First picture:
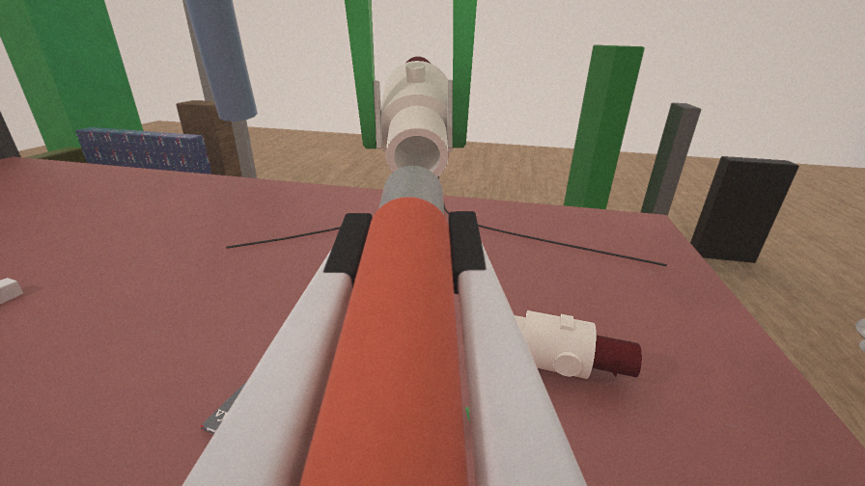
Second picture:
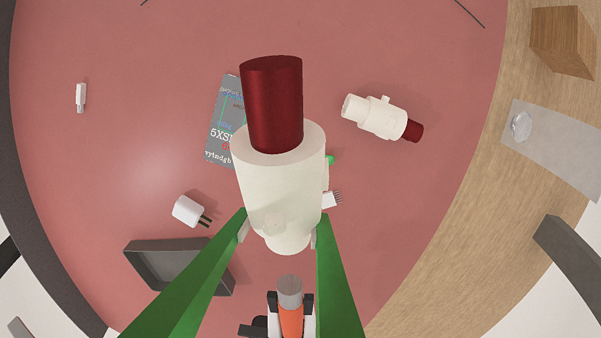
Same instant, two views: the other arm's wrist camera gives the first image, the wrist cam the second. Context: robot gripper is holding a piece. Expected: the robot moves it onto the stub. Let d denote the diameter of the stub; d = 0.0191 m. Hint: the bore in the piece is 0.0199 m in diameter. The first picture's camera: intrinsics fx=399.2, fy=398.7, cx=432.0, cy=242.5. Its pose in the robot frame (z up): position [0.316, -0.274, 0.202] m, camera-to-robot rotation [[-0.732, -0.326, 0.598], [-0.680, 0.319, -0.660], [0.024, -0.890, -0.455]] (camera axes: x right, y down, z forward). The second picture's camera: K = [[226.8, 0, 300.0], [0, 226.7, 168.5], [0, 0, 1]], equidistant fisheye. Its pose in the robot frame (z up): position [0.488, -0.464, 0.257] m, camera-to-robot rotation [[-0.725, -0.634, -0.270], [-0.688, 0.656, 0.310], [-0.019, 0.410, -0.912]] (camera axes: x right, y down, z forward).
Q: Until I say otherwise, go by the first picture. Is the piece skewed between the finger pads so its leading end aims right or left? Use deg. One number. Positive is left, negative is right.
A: -2
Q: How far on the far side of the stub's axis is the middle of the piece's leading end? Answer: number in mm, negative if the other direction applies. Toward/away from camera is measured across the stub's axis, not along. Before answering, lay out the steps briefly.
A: The first picture: leading end at [417, 157], stub at [413, 193]
The second picture: leading end at [287, 235], stub at [289, 284]
Let g be the gap along the axis, d the offset away from the first picture's camera, and s the offset to the right in the first picture
s ≈ 0.3 mm
In the first picture it looks 15.6 mm out along the axis: 0.42 g - 0.91 d = 15.6
In the second picture it looks 28.6 mm out along the axis: 0.53 g + 0.85 d - 0.01 s = 28.6
Solving: g = 46.8 mm, d = 4.5 mm
Final answer: 4.5
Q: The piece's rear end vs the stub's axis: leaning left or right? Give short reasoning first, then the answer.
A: Leading end at [417, 157]
50 mm back along its center line: [417, 108]
If it were straight, that would be at [420, 125]
The difference has a component of 3.8 px left
At about 1.9 px/mm, that's 3.8 / 1.9 = 2.0 mm
Its rear end leans asin(2.0 / 50) = 2° that way, so its leading end points right
Final answer: Left
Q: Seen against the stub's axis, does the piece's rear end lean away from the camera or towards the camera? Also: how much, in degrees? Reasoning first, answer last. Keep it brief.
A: Leading end at [417, 157]
50 mm back along its center line: [417, 108]
If it were straight, that would be at [420, 125]
The difference has a component of 17.1 px towards the camera
At about 1.92 px/mm, that's 17.1 / 1.92 = 8.9 mm
Its rear end leans asin(8.9 / 50) = 10° that way, so its leading end points away from the camera
Final answer: 10° towards
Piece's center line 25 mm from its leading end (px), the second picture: [284, 207]
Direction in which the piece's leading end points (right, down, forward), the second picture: [0.02, 0.78, 0.63]
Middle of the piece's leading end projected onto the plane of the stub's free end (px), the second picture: [289, 279]
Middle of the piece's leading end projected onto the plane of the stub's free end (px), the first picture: [412, 205]
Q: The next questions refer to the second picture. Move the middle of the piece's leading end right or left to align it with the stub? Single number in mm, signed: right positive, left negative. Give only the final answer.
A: -0.3
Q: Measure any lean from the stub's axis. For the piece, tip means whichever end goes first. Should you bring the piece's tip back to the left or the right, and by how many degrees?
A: The left, 2°
